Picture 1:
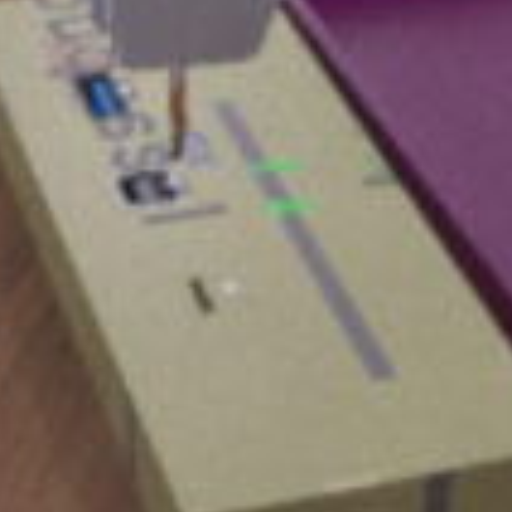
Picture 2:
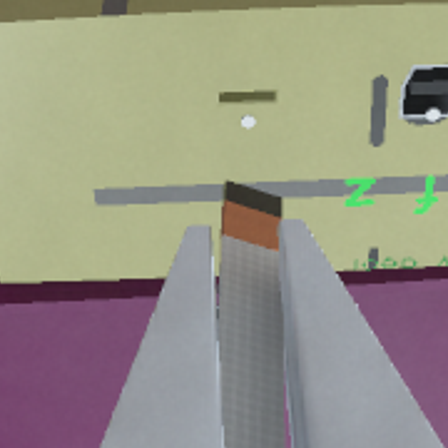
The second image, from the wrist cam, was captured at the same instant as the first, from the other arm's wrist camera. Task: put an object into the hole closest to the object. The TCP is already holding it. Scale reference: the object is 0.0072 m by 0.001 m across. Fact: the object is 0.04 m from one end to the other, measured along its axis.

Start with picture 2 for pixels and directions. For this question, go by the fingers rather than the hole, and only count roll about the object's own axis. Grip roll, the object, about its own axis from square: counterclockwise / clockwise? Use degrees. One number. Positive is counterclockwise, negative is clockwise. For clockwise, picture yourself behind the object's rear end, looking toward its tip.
-23

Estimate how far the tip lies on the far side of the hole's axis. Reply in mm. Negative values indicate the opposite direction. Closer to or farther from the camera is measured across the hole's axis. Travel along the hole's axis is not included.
-2.8

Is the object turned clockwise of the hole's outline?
Yes.

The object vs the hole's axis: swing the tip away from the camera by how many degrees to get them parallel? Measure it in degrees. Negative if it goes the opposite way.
-4

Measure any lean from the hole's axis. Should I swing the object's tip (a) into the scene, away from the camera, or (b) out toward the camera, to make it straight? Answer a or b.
b

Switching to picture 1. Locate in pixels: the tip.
(180, 143)

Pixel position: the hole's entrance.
(200, 294)

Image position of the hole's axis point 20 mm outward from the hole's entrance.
(202, 163)

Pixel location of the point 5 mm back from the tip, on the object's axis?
(178, 109)

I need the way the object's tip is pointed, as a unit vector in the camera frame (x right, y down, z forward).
[0.04, 0.74, 0.67]

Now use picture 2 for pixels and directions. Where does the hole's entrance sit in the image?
(247, 97)

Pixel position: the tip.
(252, 191)

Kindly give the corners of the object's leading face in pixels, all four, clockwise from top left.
(226, 179), (282, 197), (278, 204), (223, 186)

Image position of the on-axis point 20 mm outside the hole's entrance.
(251, 192)

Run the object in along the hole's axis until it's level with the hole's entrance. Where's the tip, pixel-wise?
(247, 80)

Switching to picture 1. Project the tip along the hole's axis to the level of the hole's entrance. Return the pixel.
(179, 297)

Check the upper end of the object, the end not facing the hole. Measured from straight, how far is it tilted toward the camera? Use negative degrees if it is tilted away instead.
3°

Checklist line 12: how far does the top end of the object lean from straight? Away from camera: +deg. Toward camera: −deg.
-3°
